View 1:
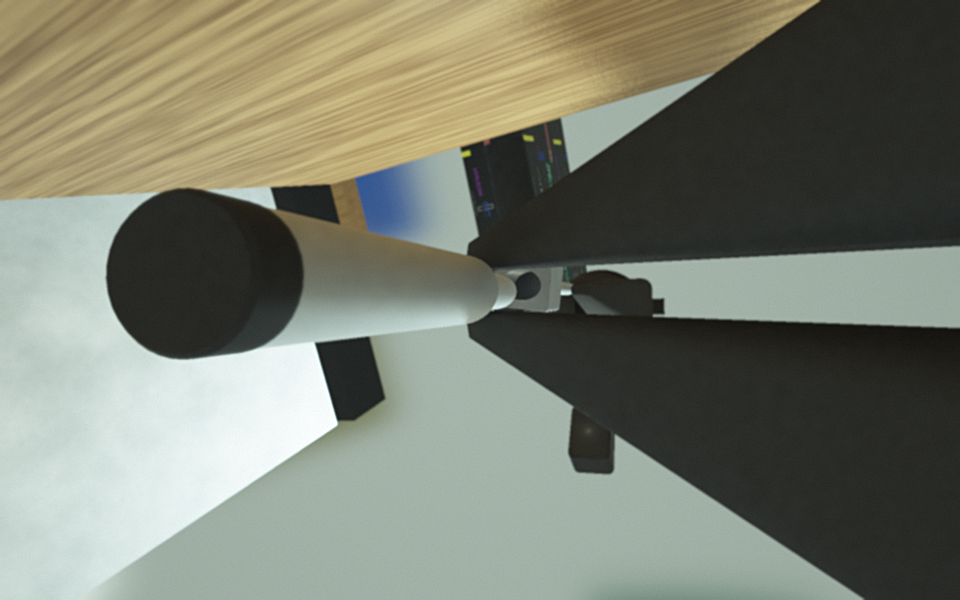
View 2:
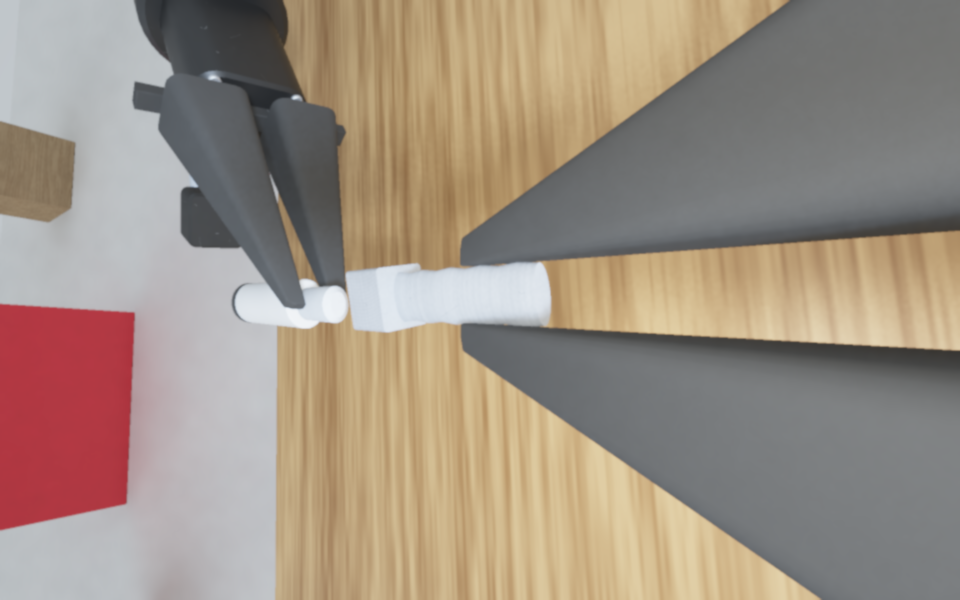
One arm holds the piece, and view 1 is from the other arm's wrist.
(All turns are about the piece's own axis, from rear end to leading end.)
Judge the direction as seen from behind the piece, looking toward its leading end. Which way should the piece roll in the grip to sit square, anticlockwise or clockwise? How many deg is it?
Clockwise, 8°

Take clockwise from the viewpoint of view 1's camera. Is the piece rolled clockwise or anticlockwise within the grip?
Clockwise
